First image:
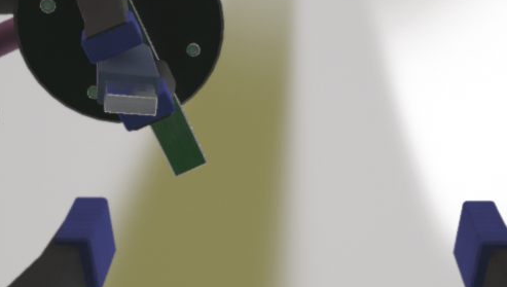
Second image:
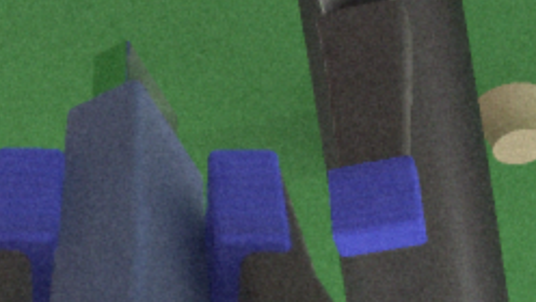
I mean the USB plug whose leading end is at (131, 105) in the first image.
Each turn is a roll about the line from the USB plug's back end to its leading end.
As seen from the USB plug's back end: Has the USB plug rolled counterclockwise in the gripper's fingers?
yes

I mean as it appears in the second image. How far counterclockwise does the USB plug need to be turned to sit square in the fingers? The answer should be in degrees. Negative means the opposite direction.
-30

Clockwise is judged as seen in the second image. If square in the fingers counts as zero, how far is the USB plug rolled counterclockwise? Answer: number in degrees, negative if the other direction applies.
30

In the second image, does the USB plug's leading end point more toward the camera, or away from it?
away
